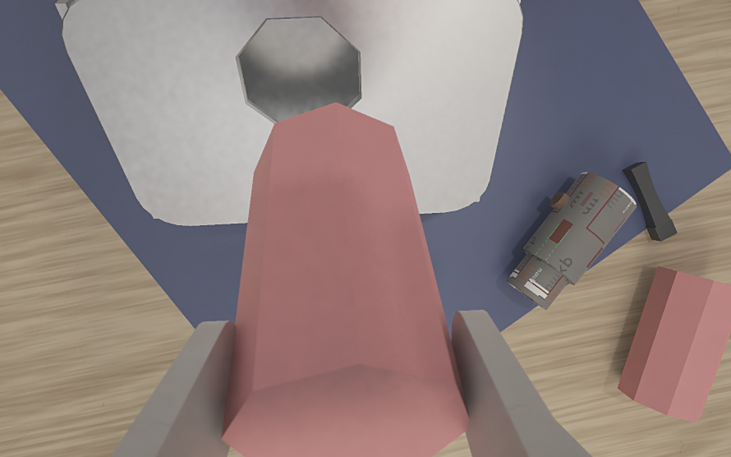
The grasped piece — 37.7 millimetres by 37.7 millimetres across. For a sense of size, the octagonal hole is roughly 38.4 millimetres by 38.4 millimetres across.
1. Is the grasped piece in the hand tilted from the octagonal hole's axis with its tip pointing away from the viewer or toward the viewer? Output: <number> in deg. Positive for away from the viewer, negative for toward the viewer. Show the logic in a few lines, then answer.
Tip at [333, 173]
50 mm back along its center line: [343, 330]
If it were straight, that would be at [337, 336]
The difference has a component of 6.1 px toward the viewer
At about 2.89 px/mm, that's 6.1 / 2.89 = 2.1 mm
Its back end leans asin(2.1 / 50) = 2° that way, so its tip points away from the viewer
=> +2

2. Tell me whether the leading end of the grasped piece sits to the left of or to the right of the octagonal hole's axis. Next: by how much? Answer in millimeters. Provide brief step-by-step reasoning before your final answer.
Tip at [333, 173], octagonal hole at [301, 78]
Gap along the axis ≈ 50.3 mm
Pushed straight in, it lands at [330, 77]
Its miss has a component of 29.6 px to the right
Scale that way ≈ 3.04 px/mm
Offset = 29.6 / 3.04 = 9.7 mm
=> right, 9.7 mm

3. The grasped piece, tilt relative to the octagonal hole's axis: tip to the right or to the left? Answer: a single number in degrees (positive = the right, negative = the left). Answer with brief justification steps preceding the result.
Tip at [333, 173]
50 mm back along its center line: [343, 330]
If it were straight, that would be at [337, 336]
The difference has a component of 6.1 px to the right
At about 5.21 px/mm, that's 6.1 / 5.21 = 1.2 mm
Its back end leans asin(1.2 / 50) = 1° that way, so its tip points to the left
=> -1
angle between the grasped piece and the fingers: 23°
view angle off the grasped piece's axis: 36°
